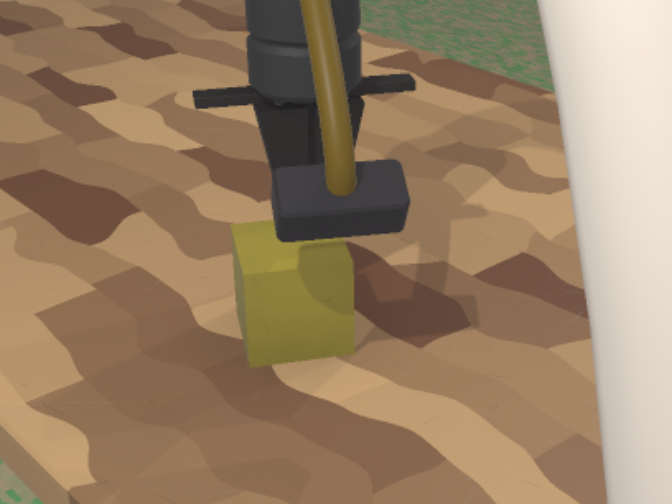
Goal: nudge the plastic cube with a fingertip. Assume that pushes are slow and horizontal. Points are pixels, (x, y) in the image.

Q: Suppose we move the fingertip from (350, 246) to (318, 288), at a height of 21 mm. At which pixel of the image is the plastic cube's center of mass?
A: (291, 288)

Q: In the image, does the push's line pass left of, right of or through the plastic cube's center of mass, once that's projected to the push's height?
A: Right of it

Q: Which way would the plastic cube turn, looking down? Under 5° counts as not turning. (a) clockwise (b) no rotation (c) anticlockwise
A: a
